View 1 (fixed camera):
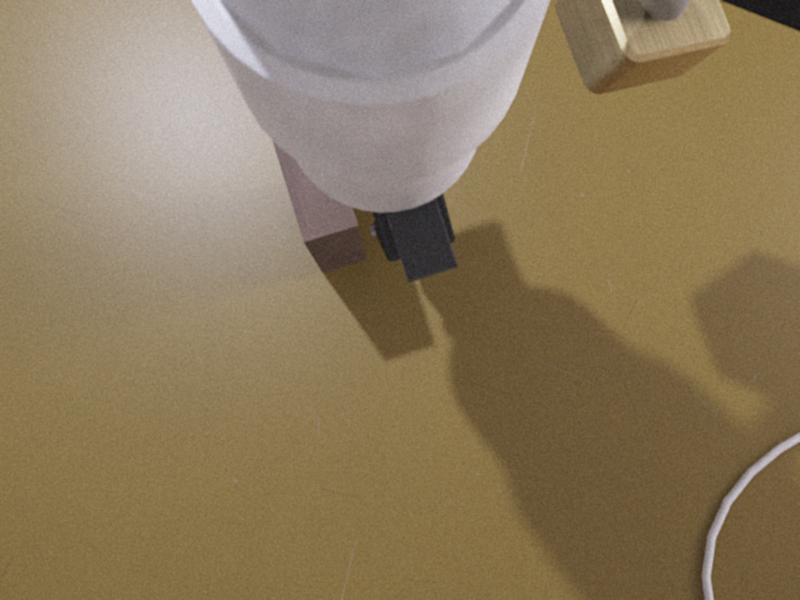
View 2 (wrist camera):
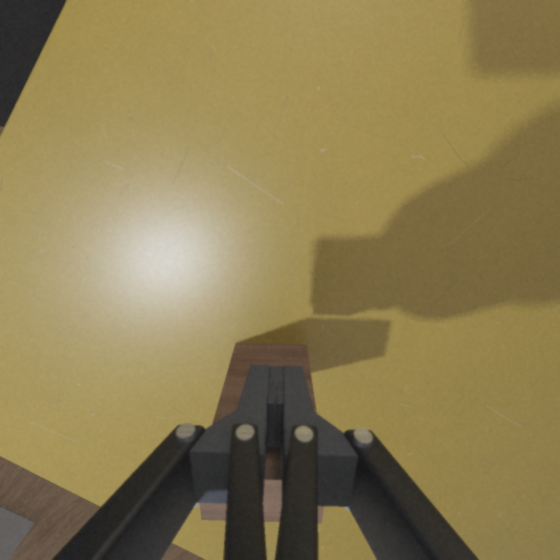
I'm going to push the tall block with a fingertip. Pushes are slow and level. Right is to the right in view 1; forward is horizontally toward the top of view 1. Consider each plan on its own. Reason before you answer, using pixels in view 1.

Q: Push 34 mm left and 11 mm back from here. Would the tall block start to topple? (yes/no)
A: Center of mass: (323, 204)
Path: (388, 184) to (302, 211)
The push is 54 mm up, and the edge of the base is 11 mm past the center of mass.
Tipping takes table friction over about 0.2, and most tables have more.
Answer: yes

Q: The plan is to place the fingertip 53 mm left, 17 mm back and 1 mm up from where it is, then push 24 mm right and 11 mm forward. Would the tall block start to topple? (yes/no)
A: Center of mass: (323, 204)
Path: (252, 225) to (313, 198)
The push is 55 mm up, and the edge of the base is 11 mm past the center of mass.
Tipping takes table friction over about 0.2, and most tables have more.
Answer: yes
